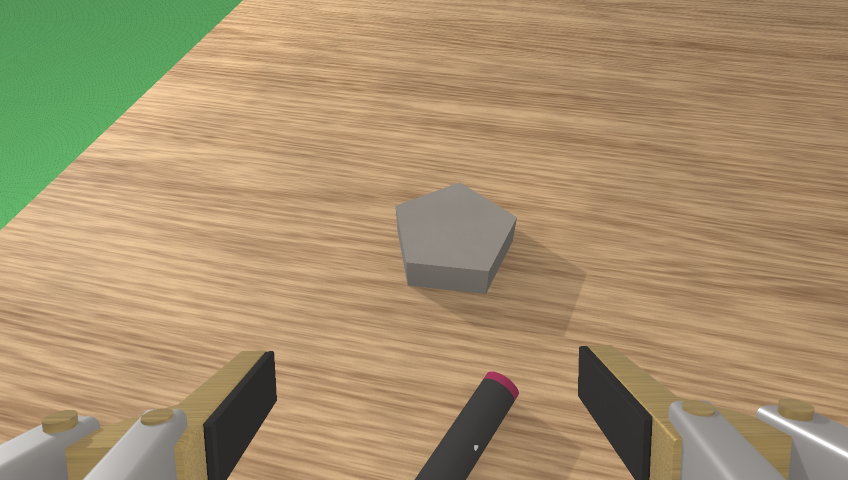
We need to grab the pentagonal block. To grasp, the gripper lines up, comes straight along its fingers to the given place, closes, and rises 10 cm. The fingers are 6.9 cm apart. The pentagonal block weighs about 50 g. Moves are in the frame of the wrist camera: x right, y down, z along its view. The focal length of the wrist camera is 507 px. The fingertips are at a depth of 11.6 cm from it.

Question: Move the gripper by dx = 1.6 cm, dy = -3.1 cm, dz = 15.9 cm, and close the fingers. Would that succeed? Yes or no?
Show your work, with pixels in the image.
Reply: Open fingertips: [391, 240] and [518, 238]
Their height above the table: 1.0 cm
Way in: clear.
The fingers overlap it by 2.1 cm from their tips.
Width at the pads: 6.0 cm
Once gripped, the pads press on it about 20° from head-on.
Weight: about 50 g
Center of mass: [452, 237]
The pads can hold that.
Answer: Yes

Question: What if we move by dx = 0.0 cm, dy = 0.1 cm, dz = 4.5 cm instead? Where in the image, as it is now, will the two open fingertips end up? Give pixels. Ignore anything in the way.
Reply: [317, 340] and [534, 337]

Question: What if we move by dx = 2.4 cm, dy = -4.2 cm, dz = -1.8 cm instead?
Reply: [373, 183] and [731, 177]

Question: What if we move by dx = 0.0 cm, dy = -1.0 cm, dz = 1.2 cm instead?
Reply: [290, 323] and [562, 319]

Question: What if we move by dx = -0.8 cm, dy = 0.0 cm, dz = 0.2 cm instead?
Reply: [241, 373] and [538, 368]

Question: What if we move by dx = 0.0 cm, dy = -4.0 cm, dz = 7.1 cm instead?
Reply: [332, 215] and [519, 212]

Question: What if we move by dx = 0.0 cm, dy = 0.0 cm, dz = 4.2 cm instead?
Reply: [315, 339] and [537, 336]

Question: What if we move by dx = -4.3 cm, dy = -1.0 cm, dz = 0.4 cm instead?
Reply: [100, 328] and [391, 324]

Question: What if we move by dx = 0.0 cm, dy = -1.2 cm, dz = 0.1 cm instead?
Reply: [277, 324] and [576, 319]
